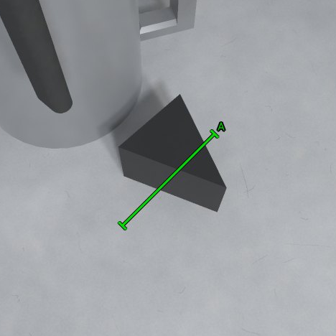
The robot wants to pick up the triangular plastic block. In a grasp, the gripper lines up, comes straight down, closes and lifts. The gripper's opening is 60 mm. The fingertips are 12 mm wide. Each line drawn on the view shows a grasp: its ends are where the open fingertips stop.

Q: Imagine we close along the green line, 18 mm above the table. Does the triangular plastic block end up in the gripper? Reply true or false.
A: true
